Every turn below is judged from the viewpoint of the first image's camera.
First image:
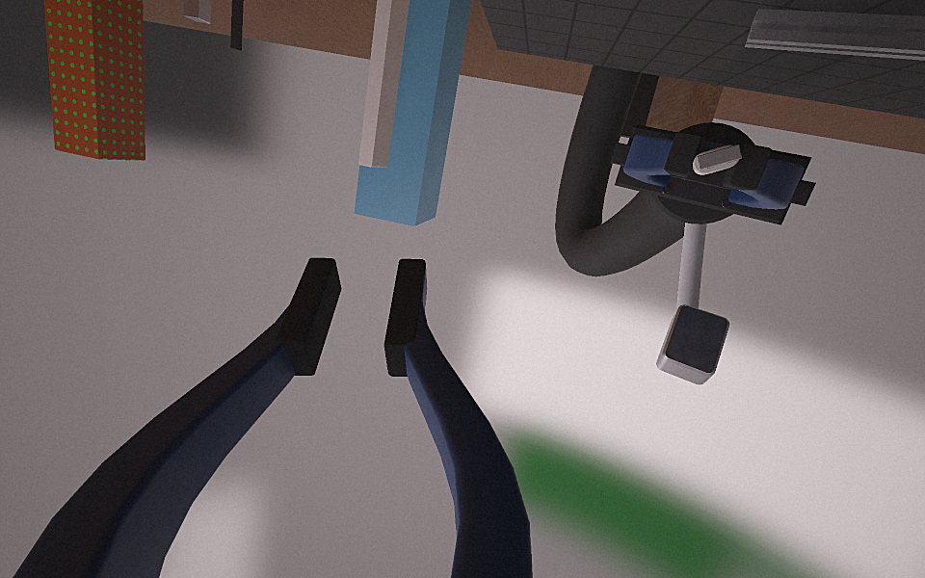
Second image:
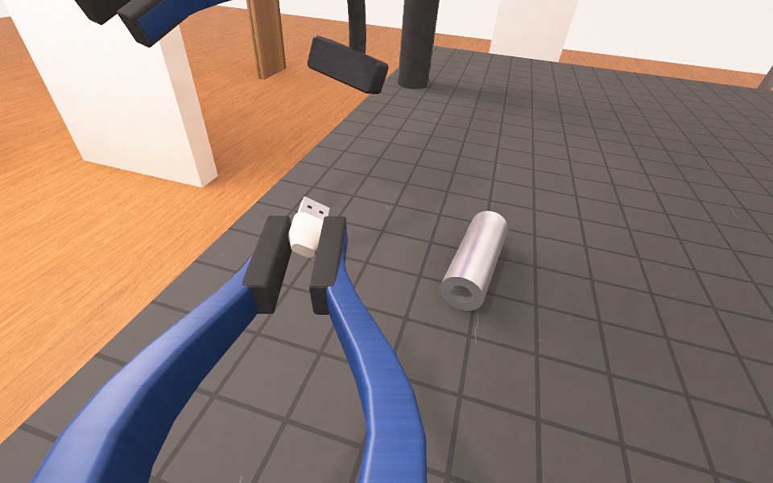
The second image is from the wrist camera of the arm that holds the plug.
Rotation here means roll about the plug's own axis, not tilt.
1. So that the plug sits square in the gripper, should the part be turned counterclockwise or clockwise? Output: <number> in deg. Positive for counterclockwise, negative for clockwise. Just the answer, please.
-30
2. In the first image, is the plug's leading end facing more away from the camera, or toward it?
Toward
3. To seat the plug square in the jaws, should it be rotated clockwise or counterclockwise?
Clockwise
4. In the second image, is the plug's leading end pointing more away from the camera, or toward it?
Away
